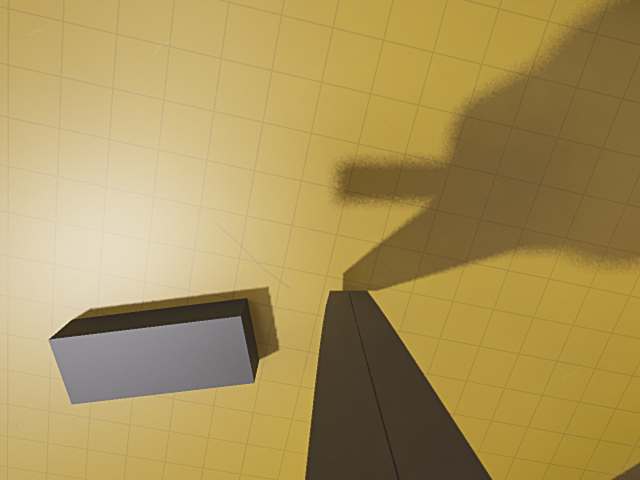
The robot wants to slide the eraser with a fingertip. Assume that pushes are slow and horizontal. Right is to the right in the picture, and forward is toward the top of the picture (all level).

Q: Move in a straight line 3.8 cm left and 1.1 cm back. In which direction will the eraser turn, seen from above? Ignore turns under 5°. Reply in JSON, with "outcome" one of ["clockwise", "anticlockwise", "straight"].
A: {"outcome": "straight"}

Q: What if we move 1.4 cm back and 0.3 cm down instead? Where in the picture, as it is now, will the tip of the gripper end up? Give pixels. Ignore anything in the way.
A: (346, 331)

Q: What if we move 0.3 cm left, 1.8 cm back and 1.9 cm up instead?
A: (339, 388)

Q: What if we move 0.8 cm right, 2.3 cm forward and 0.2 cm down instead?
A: (378, 219)

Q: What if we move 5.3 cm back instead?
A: (344, 441)
